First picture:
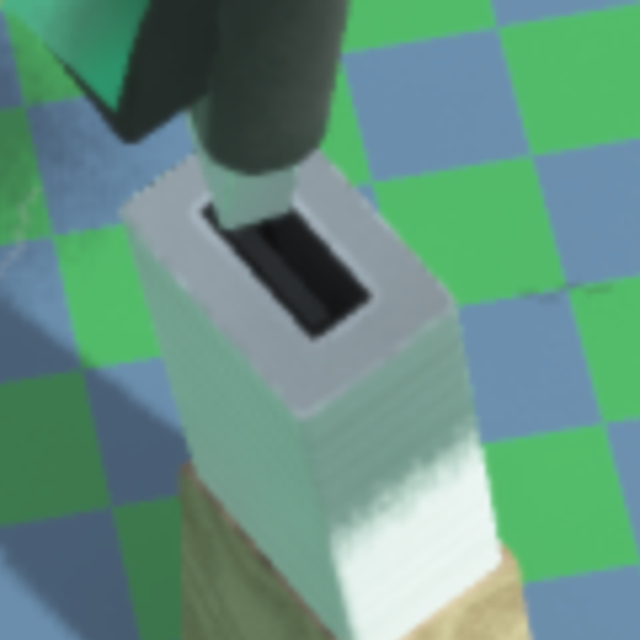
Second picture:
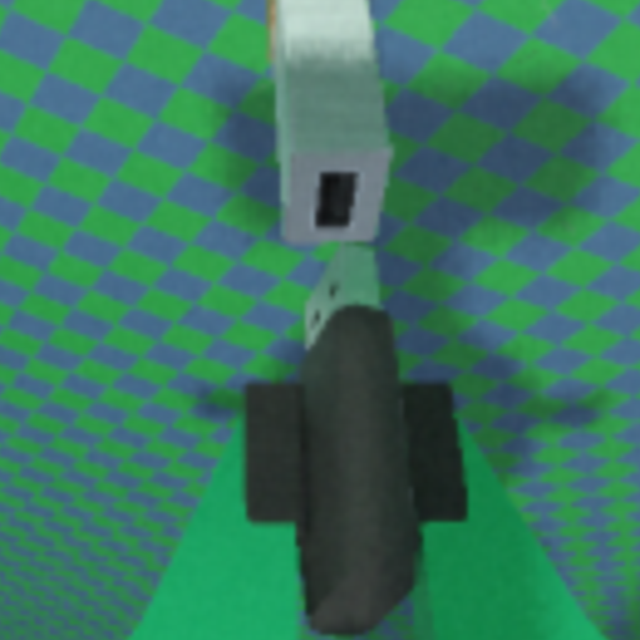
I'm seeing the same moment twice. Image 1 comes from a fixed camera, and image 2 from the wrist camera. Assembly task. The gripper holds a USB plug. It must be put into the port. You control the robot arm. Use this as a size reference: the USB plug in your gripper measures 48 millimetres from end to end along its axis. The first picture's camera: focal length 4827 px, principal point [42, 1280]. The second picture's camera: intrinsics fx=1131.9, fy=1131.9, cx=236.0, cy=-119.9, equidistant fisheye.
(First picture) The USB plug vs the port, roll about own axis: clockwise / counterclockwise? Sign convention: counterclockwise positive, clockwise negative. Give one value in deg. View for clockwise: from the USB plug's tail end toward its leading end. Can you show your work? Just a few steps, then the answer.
Across its leading end, its midline runs from [192, 142] to [262, 122]
Matched to the port, that would run from [197, 153] to [257, 111]
So it's rolled about 19° clockwise
Answer: -19

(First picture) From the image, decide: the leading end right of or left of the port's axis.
Left

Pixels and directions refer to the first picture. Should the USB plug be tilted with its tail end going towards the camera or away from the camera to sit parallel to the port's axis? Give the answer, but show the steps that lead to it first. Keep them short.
If it were straight, the USB plug would be seen about 33° from end-on
It's seen about 22° from end-on
Its tail end leans 33 - 22 = 11° towards the camera, so its leading end points away from the camera
Answer: Away

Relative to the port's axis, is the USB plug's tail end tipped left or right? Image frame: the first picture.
Right

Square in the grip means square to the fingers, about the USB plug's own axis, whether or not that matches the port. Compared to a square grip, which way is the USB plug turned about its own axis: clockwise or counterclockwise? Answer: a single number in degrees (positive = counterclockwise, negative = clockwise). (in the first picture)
-19

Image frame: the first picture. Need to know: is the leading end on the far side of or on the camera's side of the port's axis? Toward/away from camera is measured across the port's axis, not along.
Far side

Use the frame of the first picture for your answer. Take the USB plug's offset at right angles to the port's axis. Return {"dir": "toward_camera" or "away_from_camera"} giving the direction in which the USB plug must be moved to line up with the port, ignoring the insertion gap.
{"dir": "toward_camera"}
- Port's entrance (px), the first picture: [285, 254]
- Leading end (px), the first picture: [227, 132]
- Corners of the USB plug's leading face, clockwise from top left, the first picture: [162, 53], [232, 32], [292, 212], [222, 233]
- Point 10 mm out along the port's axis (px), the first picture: [265, 169]
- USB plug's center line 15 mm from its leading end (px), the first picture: [240, 30]
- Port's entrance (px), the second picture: [335, 200]
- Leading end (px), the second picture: [339, 277]
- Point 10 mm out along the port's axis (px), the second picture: [342, 265]
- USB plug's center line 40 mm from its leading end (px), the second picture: [356, 541]
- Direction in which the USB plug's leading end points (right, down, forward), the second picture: [0.02, -0.40, 0.92]
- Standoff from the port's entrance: 9.3 mm
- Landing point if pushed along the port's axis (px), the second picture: [333, 218]
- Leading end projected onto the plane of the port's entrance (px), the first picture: [247, 212]

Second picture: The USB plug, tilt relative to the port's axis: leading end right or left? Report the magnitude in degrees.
Right, 1 degree

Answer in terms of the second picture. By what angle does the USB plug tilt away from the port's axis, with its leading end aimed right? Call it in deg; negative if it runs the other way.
1
